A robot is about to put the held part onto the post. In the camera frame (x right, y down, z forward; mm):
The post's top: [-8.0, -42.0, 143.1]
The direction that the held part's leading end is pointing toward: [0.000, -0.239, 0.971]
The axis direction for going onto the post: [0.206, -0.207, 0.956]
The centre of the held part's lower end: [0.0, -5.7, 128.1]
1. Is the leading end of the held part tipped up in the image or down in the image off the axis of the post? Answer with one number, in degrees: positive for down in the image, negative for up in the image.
-2
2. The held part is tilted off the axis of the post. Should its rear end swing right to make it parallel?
No
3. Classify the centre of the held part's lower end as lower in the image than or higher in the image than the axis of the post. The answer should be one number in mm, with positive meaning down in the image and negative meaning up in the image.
+32.3
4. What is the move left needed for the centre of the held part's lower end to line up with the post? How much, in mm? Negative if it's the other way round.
+12.4
